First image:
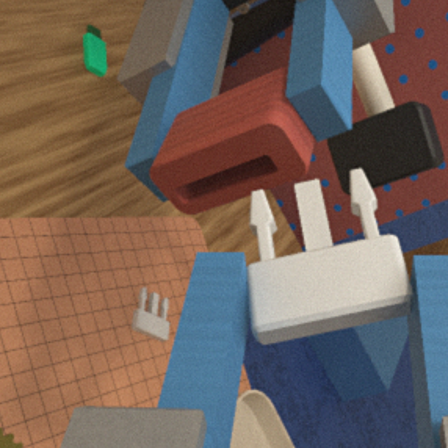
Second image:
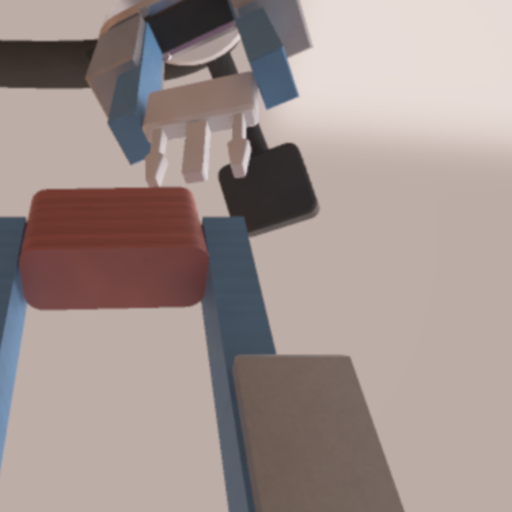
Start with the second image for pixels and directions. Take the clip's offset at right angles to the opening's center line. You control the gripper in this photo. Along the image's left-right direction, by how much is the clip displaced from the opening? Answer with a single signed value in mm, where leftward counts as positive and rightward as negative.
-23 mm
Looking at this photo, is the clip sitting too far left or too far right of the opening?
It's sitting too far right.
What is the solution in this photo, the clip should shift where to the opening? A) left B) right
A
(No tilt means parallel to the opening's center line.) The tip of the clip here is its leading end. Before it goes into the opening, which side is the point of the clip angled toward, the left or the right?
It's angled toward the left.
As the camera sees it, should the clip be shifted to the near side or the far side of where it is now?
the far side
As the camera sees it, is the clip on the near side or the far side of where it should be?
the near side
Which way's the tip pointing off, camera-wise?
Away from the camera.
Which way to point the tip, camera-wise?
Toward the camera.
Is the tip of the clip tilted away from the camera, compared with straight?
Yes
